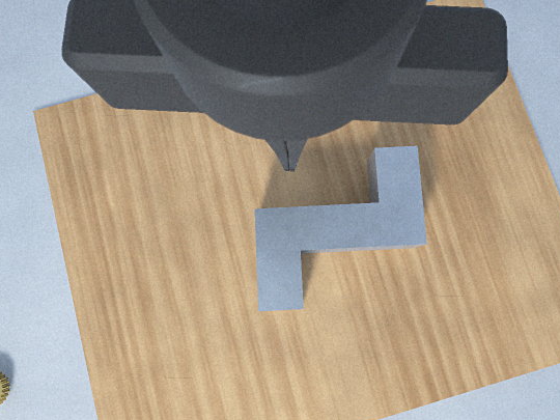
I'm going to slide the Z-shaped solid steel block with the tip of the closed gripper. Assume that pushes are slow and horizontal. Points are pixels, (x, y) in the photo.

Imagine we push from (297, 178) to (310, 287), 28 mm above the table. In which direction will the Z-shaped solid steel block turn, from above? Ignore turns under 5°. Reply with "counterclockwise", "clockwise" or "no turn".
counterclockwise
